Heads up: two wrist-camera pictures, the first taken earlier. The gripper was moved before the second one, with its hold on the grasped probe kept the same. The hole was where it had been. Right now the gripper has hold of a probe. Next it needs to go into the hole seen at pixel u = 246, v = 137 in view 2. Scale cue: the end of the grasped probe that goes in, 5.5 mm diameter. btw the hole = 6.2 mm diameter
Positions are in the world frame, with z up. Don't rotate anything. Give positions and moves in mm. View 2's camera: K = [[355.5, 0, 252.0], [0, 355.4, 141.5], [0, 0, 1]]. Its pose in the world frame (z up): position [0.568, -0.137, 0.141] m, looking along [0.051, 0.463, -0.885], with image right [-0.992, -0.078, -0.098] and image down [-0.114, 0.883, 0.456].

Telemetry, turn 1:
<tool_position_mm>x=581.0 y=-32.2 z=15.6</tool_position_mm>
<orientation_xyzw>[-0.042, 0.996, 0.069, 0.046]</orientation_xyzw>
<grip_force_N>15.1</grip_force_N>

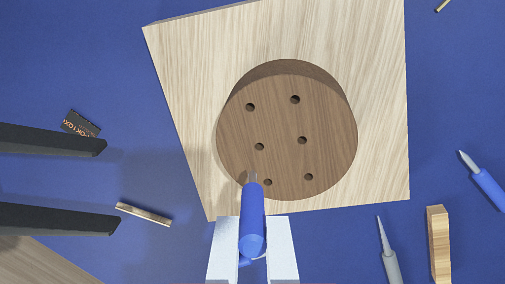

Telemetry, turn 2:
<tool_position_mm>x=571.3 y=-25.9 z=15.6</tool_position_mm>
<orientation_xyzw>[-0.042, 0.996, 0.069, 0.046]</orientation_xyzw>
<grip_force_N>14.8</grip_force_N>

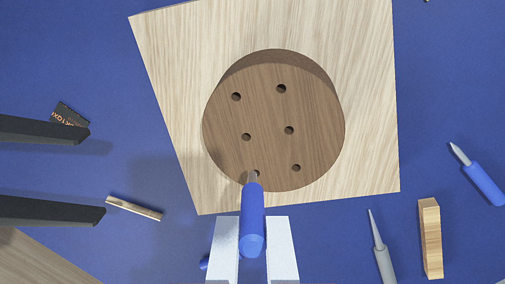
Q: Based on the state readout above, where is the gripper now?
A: x=571.3 y=-25.9 z=15.6
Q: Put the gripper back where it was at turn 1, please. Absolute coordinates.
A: x=581.0 y=-32.2 z=15.6
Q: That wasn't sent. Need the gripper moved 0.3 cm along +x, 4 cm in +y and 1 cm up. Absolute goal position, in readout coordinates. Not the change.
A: x=574.3 y=14.1 z=25.6
